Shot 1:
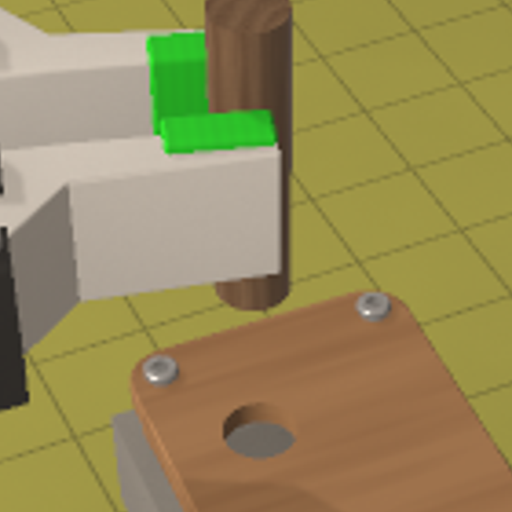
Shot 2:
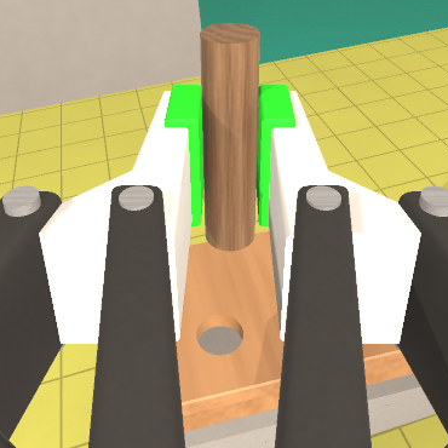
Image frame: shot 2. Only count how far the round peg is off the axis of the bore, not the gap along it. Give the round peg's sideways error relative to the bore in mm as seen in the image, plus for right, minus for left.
+2.5 mm
